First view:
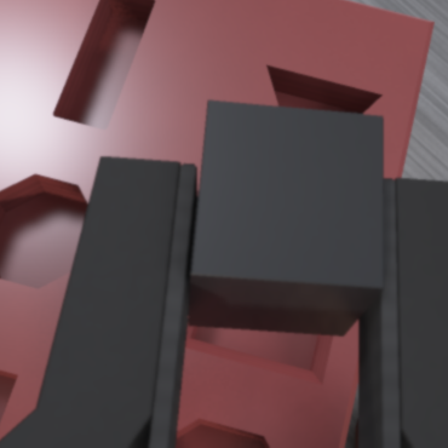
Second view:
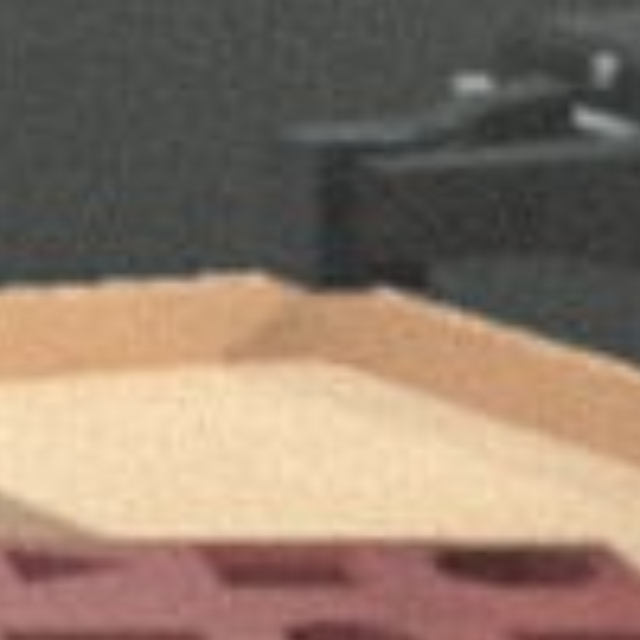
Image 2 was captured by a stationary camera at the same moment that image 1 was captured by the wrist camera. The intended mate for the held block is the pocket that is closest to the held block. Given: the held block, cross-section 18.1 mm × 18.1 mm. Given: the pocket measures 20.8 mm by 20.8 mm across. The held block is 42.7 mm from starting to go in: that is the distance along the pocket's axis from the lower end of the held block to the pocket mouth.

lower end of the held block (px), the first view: [270, 256]
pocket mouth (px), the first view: [267, 291]
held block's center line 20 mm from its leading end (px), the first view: [290, 198]
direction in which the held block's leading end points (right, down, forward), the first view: [-0.12, 0.43, 0.89]
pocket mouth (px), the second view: [288, 566]
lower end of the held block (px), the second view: [345, 283]
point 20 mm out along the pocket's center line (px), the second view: [296, 434]
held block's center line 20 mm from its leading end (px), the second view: [348, 147]
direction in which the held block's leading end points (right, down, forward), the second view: [-0.02, 0.99, 0.16]
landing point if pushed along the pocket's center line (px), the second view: [326, 566]
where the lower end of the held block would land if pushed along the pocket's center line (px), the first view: [258, 325]
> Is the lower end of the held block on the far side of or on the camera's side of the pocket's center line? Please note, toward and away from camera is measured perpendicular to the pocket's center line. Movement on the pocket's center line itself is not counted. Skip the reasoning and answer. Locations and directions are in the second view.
far side
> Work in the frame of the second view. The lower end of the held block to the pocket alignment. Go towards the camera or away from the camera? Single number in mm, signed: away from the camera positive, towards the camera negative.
-1.4
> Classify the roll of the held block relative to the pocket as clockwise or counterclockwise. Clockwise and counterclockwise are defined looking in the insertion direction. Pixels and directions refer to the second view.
counterclockwise
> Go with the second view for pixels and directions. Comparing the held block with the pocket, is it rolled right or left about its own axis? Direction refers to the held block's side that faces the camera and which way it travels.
right
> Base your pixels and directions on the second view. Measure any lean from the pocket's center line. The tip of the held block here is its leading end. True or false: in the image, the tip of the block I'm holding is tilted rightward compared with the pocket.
True
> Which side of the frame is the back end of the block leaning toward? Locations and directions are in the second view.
Left
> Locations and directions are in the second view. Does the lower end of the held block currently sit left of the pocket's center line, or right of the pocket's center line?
right
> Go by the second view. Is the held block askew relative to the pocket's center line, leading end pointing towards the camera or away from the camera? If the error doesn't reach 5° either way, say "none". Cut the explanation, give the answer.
none
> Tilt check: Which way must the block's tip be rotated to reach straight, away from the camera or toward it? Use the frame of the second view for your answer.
The tip must be rotated 2° away from the camera.
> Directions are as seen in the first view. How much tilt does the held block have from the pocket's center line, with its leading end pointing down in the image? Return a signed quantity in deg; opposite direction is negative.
+1
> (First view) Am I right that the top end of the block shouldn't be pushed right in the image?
Yes
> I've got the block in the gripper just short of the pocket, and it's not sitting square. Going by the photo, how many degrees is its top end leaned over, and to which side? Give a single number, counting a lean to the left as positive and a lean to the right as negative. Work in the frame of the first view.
-3°
